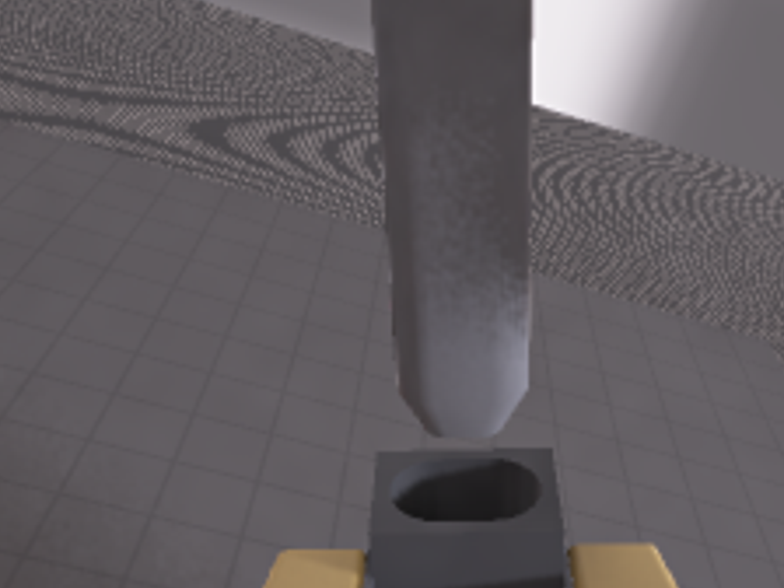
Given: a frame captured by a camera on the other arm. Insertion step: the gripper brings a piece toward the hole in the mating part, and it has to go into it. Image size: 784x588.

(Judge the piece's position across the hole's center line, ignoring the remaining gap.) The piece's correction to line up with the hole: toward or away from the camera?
Away
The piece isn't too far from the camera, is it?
No, it isn't.
